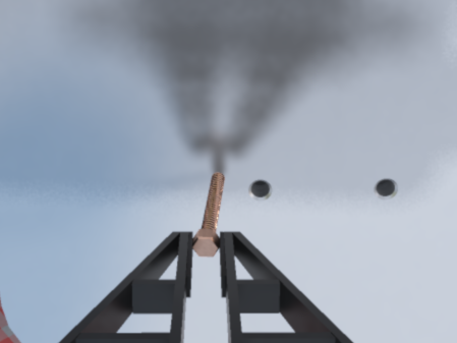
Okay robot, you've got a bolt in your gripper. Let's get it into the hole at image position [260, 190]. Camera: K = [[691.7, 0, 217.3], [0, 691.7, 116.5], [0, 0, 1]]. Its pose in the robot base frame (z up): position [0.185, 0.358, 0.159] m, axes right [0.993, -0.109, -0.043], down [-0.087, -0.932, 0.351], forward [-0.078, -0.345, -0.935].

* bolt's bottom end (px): (218, 177)
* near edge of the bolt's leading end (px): (218, 172)
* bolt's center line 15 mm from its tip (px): (210, 219)
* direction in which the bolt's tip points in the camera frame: [0.10, -0.47, 0.88]
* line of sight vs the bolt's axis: 34°
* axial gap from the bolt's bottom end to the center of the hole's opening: 2 mm
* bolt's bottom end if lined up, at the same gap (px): (260, 194)

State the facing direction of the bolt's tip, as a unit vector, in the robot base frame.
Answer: [0.07, 0.13, -0.99]

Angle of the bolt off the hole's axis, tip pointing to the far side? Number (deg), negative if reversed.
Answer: -8

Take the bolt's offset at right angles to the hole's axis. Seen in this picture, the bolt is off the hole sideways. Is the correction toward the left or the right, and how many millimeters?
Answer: Toward the right, 9 mm

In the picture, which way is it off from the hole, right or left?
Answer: left

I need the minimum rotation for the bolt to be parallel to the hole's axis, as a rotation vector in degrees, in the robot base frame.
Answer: [-7, 4, 0]

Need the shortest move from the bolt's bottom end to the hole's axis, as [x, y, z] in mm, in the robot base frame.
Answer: [8.7, -4.7, 0.0]

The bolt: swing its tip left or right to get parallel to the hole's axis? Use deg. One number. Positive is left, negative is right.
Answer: 3

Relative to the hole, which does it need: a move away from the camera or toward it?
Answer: away

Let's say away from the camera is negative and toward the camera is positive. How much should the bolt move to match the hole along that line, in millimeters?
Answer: -4 mm
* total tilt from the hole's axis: 8°
